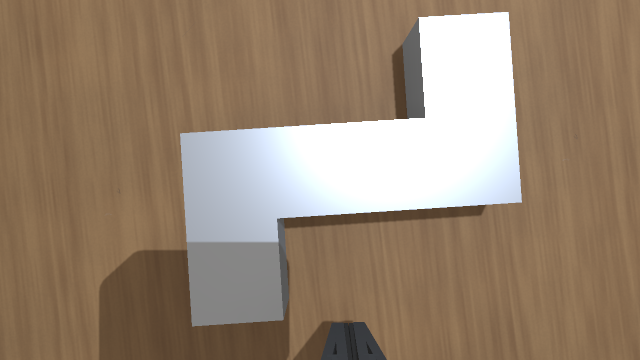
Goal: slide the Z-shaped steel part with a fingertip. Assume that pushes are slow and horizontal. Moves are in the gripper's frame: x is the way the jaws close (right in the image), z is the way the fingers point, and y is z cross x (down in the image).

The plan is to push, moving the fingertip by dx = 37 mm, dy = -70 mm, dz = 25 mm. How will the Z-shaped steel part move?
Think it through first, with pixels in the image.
The push goes from (348, 331) to (447, 122).
In the image, it goes mostly up.
The center of mass is at (348, 169).
The push's line passes right of the center of mass.
Pushing up, right of the center of mass, turns it counterclockwise.
Answer: It slides, and turns counterclockwise by about 25° (seen from above).
